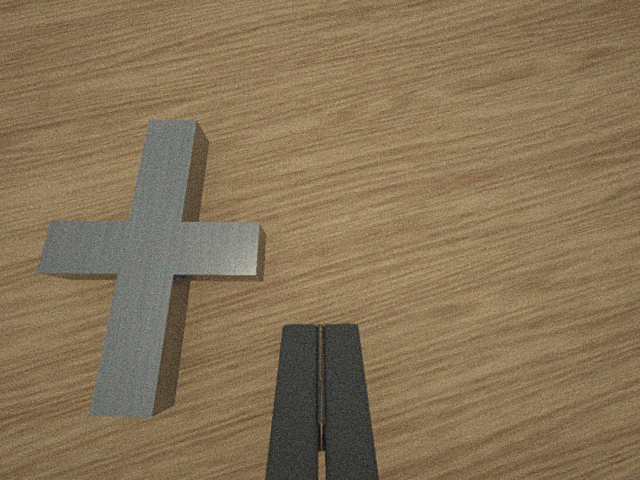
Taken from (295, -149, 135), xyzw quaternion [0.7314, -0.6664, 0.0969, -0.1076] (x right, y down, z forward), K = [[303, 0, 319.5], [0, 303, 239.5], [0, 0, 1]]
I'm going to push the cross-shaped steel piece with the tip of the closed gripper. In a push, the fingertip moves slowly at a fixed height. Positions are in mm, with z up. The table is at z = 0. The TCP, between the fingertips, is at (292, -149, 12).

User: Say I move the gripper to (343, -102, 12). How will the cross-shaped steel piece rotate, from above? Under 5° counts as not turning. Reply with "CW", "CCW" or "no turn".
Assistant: CCW

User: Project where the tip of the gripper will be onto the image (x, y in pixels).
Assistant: (222, 206)

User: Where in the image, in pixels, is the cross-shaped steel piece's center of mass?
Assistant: (160, 252)
